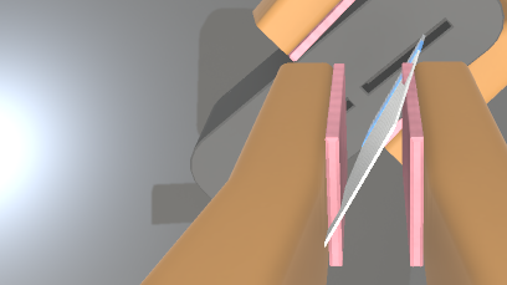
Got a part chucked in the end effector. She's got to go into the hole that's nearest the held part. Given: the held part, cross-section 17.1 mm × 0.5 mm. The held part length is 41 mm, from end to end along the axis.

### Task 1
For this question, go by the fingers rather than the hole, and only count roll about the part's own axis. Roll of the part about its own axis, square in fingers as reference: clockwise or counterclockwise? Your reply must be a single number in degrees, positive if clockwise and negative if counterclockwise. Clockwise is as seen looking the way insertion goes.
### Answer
30
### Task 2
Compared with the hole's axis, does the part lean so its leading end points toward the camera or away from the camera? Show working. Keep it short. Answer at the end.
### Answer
Leading end at [397, 80]
30 mm back along its center line: [370, 152]
If it were straight, that would be at [407, 190]
The difference has a component of 38.8 px toward the camera
At about 7.56 px/mm, that's 38.8 / 7.56 = 5.1 mm
Its rear end leans asin(5.1 / 30) = 10° that way, so its leading end points away from the camera
Answer: away
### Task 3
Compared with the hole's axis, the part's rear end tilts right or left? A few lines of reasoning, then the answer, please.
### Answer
Leading end at [397, 80]
30 mm back along its center line: [370, 152]
If it were straight, that would be at [407, 190]
The difference has a component of 32.8 px left
At about 8.49 px/mm, that's 32.8 / 8.49 = 3.9 mm
Its rear end leans asin(3.9 / 30) = 7° that way, so its leading end points right
Answer: left
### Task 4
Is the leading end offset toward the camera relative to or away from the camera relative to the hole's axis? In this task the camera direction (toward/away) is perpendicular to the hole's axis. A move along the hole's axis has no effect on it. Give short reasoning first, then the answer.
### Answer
Leading end at [397, 80], hole at [406, 57]
Gap along the axis ≈ 5.4 mm
Pushed straight in, it lands at [396, 66]
Its miss has a component of 7.8 px away from the camera
Scale that way ≈ 5.58 px/mm
Offset = 7.8 / 5.58 = 1.4 mm
Answer: away
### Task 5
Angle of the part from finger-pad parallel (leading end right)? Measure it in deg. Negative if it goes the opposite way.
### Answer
8
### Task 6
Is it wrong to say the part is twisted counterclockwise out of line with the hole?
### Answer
No
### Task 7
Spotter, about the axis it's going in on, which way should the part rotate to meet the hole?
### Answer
Clockwise
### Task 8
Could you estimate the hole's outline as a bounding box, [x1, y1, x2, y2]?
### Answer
[361, 19, 451, 94]
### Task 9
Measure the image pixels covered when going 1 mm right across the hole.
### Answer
6.0
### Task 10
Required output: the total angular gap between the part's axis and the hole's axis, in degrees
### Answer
12°
